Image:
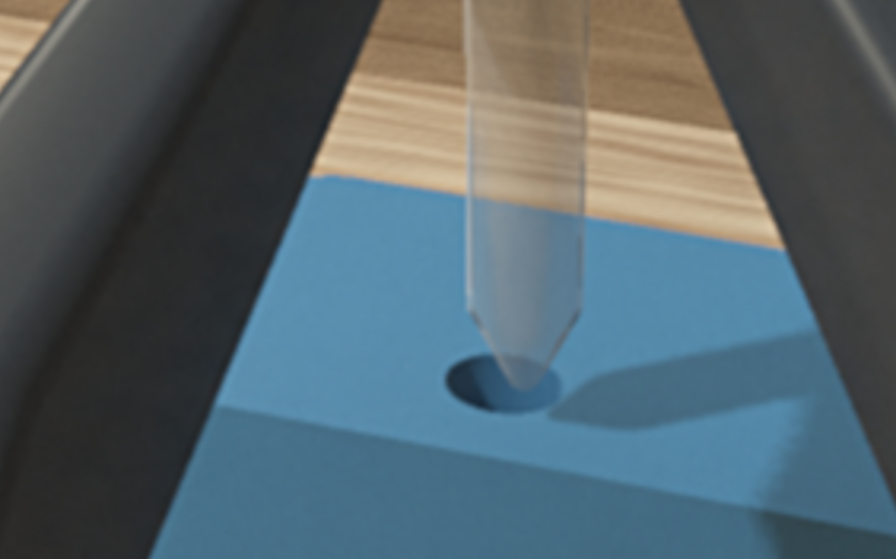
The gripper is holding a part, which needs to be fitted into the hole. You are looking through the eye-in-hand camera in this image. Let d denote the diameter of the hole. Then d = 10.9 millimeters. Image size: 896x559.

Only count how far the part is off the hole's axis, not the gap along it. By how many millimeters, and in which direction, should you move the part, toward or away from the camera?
8 mm away from the camera
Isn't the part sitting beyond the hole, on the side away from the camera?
No
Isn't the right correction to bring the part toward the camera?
No
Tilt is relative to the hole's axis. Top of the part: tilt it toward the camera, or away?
Away
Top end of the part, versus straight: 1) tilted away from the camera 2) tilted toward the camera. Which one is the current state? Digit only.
2
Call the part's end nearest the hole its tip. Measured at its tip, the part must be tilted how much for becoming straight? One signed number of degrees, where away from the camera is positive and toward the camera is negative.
-16.1°
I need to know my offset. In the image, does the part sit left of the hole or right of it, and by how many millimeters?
Right of it, 2 mm
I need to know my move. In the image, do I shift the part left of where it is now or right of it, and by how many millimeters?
Left of it, 2 mm
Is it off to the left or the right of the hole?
right
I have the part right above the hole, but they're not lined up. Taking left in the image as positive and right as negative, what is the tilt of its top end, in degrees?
3.8°
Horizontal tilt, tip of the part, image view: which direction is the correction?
Left
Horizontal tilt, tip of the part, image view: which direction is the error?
Right
